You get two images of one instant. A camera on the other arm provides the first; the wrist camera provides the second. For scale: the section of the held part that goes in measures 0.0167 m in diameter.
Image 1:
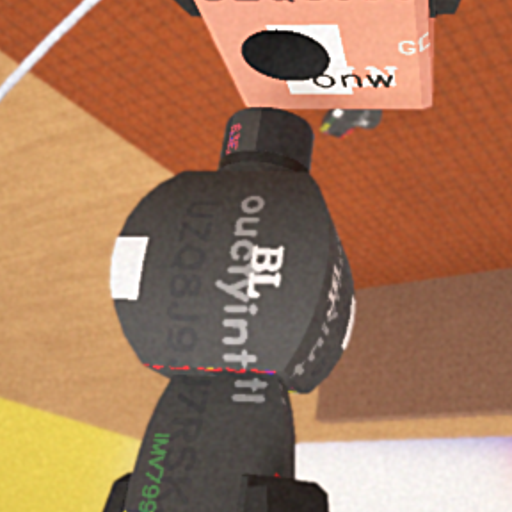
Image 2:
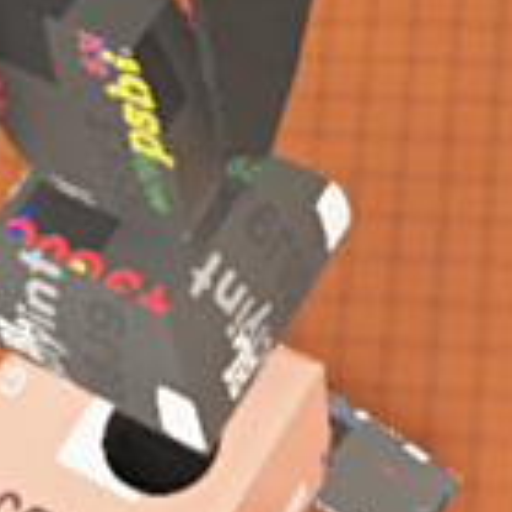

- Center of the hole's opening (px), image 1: [285, 56]
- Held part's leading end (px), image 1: [271, 128]
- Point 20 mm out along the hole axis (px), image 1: [271, 149]
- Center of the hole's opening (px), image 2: [160, 438]
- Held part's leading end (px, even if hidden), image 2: [185, 374]
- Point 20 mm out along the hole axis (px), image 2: [138, 378]
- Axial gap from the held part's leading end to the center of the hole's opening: 12.6 mm
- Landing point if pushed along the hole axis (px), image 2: [197, 412]
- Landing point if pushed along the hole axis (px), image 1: [279, 73]
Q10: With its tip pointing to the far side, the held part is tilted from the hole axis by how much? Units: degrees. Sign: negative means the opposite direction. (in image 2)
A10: 0
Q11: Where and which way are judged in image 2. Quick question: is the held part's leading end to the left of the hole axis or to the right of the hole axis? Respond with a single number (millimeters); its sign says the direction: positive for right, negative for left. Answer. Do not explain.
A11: 5.9
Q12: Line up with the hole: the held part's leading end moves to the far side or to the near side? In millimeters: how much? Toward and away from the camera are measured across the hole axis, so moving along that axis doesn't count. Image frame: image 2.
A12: 1.9 mm to the near side
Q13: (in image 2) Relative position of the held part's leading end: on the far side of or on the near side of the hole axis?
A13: Far side
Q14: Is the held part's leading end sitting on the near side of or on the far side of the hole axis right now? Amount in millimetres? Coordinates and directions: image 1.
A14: 6.2 mm to the far side
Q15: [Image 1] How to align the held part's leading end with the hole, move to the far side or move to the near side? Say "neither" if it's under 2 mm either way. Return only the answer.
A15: Near side
